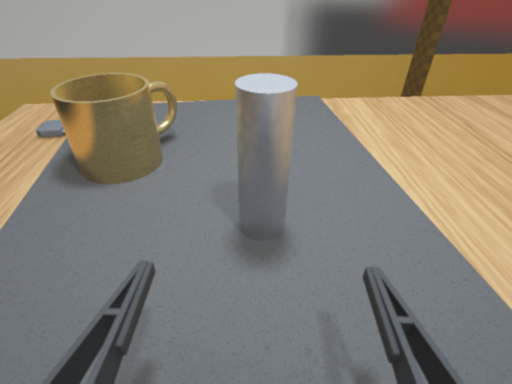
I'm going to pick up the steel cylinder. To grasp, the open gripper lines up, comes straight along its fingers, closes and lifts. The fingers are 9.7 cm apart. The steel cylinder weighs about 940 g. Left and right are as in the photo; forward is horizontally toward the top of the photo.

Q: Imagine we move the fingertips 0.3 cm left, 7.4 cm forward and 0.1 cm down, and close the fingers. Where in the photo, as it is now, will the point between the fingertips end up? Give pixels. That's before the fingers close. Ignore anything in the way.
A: [253, 180]

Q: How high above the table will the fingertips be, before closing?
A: 5.6 cm

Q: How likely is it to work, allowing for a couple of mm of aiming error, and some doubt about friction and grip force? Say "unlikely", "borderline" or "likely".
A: unlikely

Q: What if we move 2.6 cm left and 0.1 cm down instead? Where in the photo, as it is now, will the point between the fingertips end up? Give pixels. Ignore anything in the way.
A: [203, 269]

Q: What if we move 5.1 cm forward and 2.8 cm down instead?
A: [257, 234]

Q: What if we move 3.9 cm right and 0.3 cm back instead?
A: [343, 274]

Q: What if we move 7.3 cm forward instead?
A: [257, 179]

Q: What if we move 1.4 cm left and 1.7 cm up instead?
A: [227, 242]

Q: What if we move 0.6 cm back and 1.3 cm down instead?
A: [258, 296]

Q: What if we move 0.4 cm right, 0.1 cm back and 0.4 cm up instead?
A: [268, 264]

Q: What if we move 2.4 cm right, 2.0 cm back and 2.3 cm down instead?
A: [310, 336]
